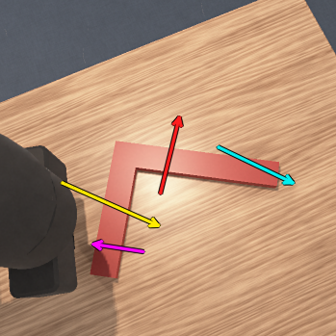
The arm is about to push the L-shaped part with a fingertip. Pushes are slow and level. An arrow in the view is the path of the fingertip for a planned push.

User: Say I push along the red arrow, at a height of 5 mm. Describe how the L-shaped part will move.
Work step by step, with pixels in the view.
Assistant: The push goes from (160, 193) to (179, 117).
In the view, it goes mostly up.
The center of mass is at (163, 186).
The push's line passes through the center of mass.
Pushing up, through the center of mass, slides it with almost no turn.
Answer: It slides along with almost no turn.
